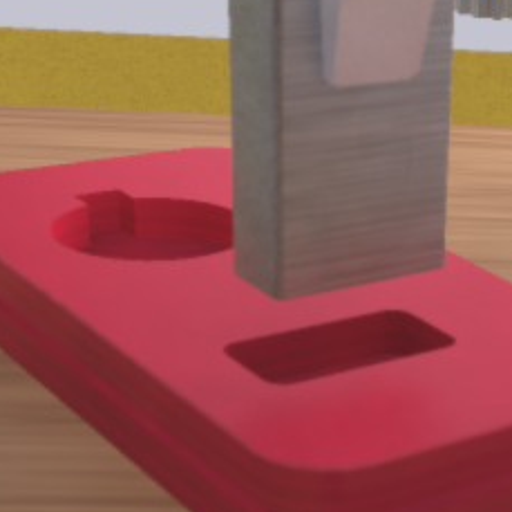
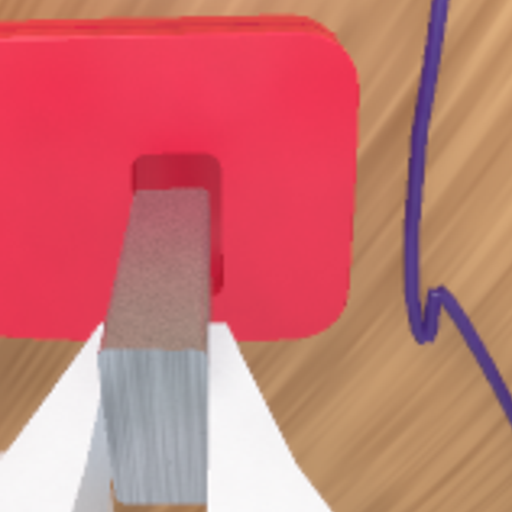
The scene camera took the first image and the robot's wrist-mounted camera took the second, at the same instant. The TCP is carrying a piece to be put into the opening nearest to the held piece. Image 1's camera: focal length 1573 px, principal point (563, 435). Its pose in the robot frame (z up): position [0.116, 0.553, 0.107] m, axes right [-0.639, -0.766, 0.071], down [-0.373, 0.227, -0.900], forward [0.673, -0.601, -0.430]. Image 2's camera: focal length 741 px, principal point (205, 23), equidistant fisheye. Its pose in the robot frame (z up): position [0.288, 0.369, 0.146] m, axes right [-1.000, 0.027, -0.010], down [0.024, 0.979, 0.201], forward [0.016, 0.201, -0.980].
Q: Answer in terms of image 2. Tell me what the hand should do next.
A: It's lined up and straight, so guide it straight in.
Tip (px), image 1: (341, 269)
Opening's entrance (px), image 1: (341, 345)
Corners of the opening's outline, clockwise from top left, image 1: (214, 346), (400, 306), (464, 343), (274, 388)
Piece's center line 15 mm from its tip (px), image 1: (342, 167)
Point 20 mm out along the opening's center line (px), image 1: (343, 213)
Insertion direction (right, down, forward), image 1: [-0.07, 0.90, 0.43]
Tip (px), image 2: (174, 259)
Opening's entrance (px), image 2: (178, 229)
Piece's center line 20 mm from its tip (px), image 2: (168, 321)
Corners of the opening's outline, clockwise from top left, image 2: (129, 154), (221, 152), (223, 297), (139, 298)
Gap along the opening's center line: 11.5 mm
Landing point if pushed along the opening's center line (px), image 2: (177, 230)
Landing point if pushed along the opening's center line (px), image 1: (340, 344)
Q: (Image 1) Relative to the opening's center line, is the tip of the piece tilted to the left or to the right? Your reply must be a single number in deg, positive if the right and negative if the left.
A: 0
